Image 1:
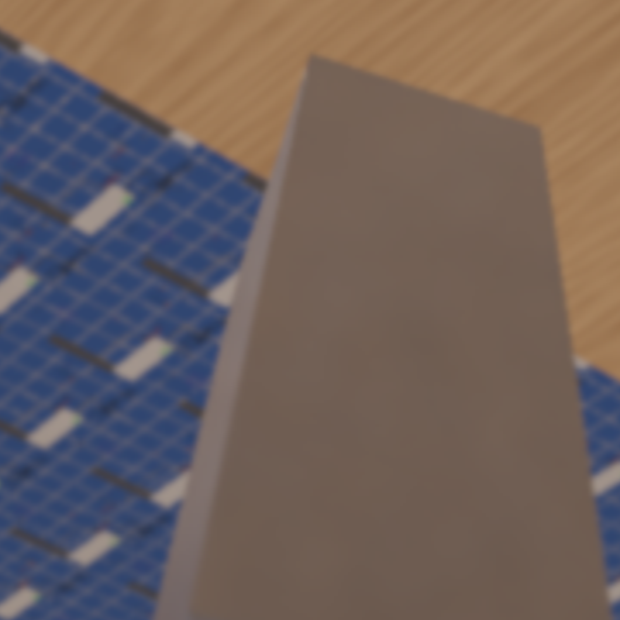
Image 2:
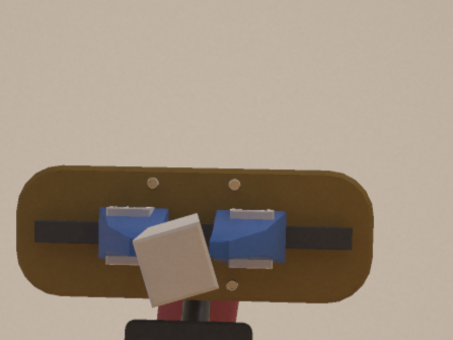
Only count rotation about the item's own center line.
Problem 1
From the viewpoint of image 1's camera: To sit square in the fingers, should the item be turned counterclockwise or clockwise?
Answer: Counterclockwise
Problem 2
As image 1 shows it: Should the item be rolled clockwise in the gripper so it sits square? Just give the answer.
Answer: No
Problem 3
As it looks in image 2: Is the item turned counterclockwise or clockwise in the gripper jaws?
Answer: Counterclockwise
